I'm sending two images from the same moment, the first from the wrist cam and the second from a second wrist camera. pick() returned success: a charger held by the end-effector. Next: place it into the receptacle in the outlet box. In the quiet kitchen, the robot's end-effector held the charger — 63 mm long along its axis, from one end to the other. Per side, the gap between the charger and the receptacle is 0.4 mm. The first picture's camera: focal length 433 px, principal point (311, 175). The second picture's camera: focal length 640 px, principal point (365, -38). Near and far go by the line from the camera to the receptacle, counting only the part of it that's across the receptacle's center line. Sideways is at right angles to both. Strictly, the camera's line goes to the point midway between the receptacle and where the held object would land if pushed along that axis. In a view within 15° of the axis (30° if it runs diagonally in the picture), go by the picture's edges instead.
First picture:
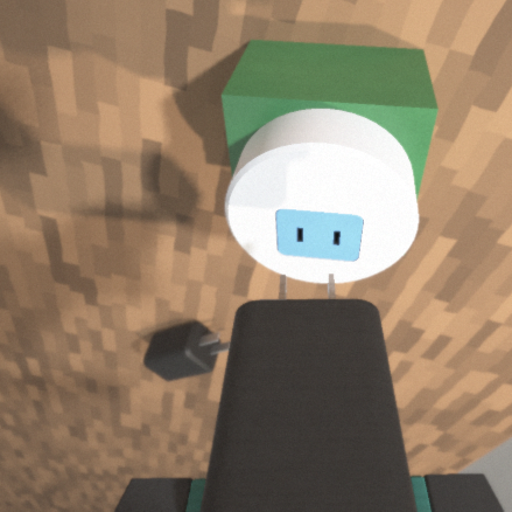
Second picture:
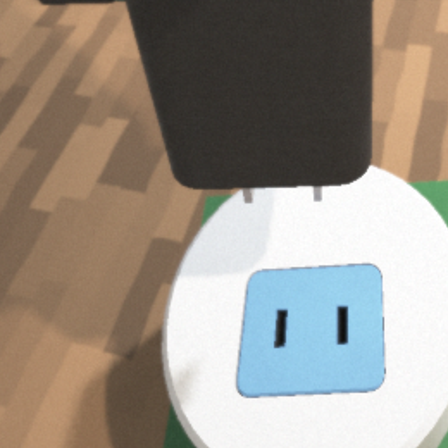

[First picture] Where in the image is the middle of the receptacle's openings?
(318, 236)
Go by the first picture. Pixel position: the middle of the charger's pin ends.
(307, 281)
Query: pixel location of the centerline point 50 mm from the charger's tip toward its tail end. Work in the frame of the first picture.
(308, 494)
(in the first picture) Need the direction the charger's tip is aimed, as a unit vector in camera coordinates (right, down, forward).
[-0.01, -0.51, 0.86]
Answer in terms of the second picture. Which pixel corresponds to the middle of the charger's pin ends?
(284, 188)
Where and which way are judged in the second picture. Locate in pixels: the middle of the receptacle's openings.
(311, 326)
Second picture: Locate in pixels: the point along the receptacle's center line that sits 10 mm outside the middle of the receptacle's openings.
(303, 309)
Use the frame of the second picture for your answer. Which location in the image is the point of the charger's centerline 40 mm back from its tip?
(265, 26)
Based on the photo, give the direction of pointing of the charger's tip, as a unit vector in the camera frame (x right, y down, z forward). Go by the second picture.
[0.00, 0.82, 0.57]
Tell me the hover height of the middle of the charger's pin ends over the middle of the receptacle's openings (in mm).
30 mm
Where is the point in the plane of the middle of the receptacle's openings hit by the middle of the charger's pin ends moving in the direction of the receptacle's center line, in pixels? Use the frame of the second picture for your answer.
(311, 253)
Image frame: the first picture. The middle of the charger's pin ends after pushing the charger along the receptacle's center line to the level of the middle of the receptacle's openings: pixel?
(317, 205)
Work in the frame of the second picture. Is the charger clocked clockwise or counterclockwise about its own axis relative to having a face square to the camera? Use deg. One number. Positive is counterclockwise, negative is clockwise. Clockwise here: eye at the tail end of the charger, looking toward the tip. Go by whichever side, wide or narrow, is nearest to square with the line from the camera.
-10
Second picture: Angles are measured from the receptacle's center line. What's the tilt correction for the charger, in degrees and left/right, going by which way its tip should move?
10° right
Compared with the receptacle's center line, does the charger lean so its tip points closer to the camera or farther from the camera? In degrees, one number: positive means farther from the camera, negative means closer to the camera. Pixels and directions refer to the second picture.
-5
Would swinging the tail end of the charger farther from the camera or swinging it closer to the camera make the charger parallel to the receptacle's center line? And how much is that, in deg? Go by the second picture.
Closer, 5°
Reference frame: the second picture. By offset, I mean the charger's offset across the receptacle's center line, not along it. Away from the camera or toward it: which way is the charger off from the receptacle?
away
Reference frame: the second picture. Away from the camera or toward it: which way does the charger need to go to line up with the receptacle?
toward
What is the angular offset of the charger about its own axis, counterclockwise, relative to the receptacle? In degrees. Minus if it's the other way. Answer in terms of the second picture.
1
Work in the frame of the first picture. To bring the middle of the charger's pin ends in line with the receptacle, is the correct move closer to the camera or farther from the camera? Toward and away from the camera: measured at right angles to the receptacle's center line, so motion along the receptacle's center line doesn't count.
Farther
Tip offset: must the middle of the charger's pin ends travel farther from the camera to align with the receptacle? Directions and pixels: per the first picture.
Yes
